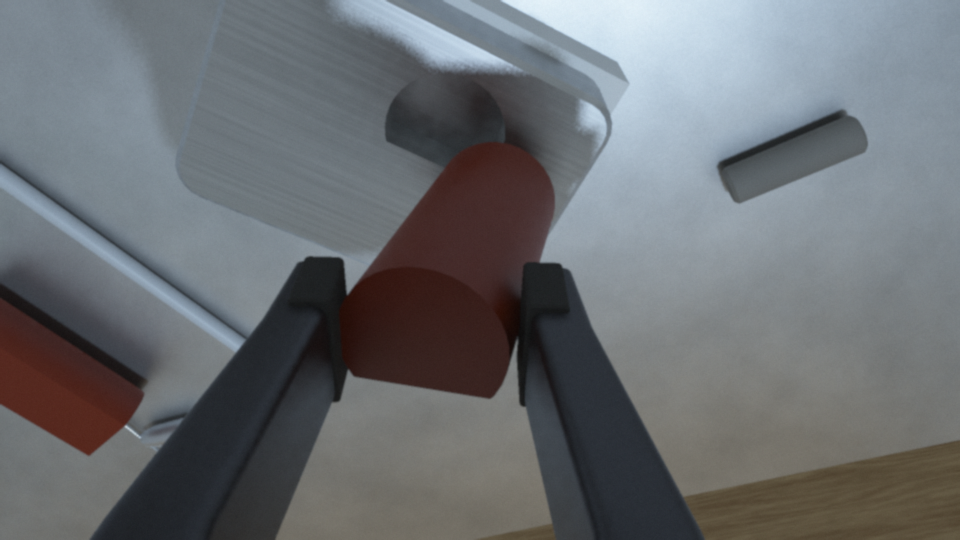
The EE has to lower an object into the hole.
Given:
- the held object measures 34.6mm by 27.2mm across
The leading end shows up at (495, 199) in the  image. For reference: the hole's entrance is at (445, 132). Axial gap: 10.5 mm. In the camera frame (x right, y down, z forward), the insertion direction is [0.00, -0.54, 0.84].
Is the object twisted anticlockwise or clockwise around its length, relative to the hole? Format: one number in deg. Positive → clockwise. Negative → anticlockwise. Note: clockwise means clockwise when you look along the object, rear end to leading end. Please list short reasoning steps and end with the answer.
Across its leading end, its midline runs from (438, 193) to (554, 206)
Matched to the hole, that would run from (443, 170) to (547, 229)
So it's rolled about 25° anticlockwise
Answer: -25

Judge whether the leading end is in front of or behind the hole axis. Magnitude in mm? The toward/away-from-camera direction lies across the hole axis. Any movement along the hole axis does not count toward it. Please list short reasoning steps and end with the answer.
Leading end at (495, 199), hole at (445, 132)
Gap along the axis ≈ 10.5 mm
Pushed straight in, it lands at (495, 184)
Its miss has a component of 49.1 px away from the viewer
Scale that way ≈ 3.12 px/mm
Offset = 49.1 / 3.12 = 15.7 mm
Answer: behind, 15.7 mm

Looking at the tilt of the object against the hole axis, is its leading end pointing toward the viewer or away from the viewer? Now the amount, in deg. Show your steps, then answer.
Leading end at (495, 199)
50 mm back along its center line: (454, 280)
If it were straight, that would be at (499, 299)
The difference has a component of 14.8 px toward the viewer
At about 3.61 px/mm, that's 14.8 / 3.61 = 4.1 mm
Its rear end leans asin(4.1 / 50) = 5° that way, so its leading end points away from the viewer
Answer: away, 5°

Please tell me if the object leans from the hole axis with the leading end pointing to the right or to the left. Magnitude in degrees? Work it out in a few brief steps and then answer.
Leading end at (495, 199)
50 mm back along its center line: (454, 280)
If it were straight, that would be at (499, 299)
The difference has a component of 45.0 px to the left
At about 4.38 px/mm, that's 45.0 / 4.38 = 10.3 mm
Its rear end leans asin(10.3 / 50) = 12° that way, so its leading end points to the right
Answer: right, 12°

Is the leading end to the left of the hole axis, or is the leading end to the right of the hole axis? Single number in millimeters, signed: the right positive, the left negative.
15.4

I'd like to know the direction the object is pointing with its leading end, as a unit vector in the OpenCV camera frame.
[0.20, -0.45, 0.87]
